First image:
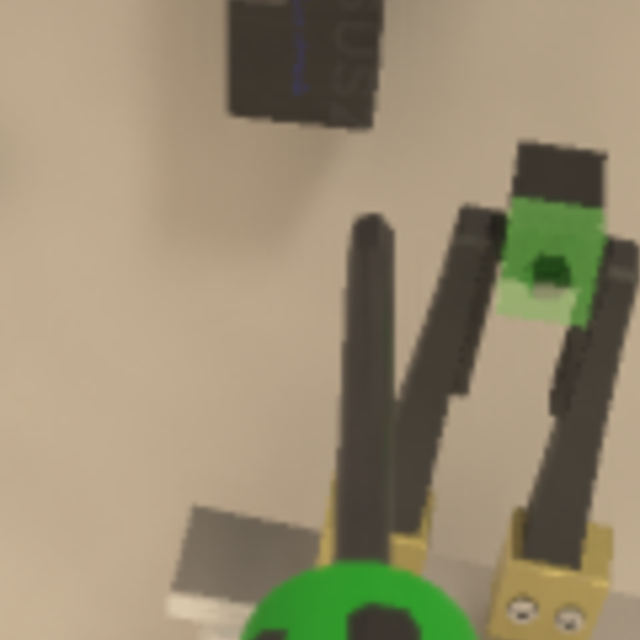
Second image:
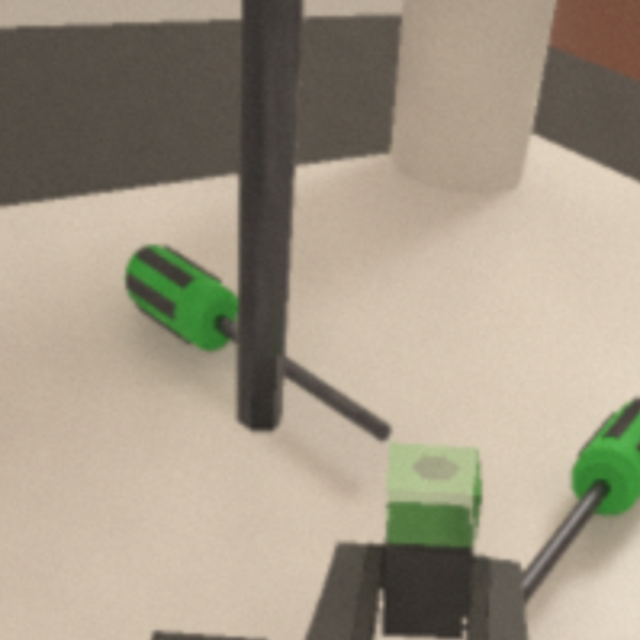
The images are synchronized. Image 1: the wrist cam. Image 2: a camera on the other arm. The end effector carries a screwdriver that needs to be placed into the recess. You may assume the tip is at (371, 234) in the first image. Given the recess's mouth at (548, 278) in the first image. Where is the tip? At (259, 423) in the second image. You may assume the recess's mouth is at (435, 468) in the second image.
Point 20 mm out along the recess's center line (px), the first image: (542, 362)
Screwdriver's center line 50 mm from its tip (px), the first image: (365, 457)
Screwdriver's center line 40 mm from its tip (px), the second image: (271, 31)
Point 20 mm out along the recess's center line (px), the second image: (449, 309)
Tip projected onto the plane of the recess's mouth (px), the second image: (260, 442)
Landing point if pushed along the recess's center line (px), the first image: (373, 224)

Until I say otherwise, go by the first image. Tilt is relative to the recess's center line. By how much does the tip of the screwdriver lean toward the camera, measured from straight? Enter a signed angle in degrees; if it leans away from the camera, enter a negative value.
-2°

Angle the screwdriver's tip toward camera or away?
toward

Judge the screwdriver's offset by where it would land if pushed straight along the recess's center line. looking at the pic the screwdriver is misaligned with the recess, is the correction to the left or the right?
to the right

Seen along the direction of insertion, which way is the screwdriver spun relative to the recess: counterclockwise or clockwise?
It's spun counterclockwise.

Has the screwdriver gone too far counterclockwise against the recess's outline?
Yes

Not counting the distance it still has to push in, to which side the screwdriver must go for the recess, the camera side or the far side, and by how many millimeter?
To the far side, 3.2 mm.

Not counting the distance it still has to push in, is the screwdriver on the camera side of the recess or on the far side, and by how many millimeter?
On the camera side, 3.2 mm.

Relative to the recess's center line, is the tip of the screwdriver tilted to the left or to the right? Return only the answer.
Left

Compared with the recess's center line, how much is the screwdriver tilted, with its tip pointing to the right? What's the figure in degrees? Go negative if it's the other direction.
-5

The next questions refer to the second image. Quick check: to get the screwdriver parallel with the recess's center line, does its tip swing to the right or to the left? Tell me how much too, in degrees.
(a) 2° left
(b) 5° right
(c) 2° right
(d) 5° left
b

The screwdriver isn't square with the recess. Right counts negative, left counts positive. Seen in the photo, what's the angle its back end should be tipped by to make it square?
5°

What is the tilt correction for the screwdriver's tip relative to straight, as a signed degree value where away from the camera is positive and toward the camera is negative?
+2°

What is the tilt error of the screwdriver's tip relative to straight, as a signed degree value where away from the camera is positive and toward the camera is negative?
-2°
